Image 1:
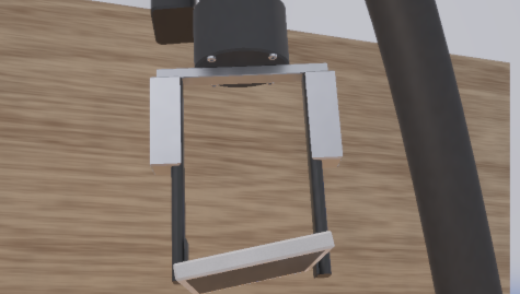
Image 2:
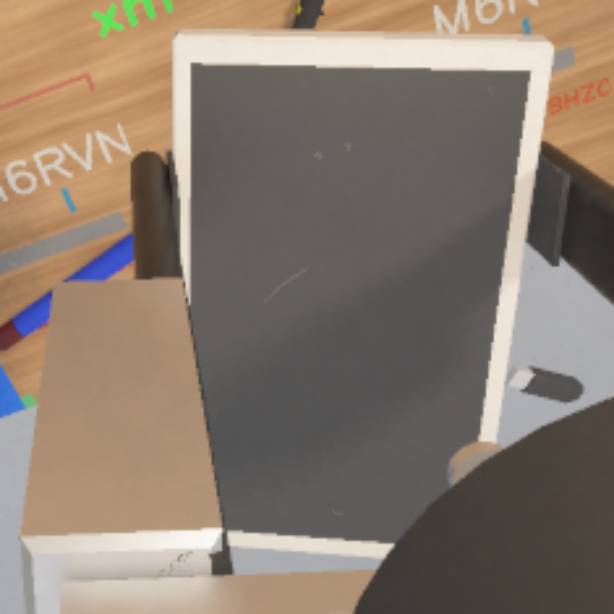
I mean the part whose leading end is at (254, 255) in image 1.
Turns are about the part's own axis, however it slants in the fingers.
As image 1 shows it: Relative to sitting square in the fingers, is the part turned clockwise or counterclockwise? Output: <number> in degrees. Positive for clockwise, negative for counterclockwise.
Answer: -9

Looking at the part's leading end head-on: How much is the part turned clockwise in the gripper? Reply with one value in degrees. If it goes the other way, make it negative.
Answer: -9
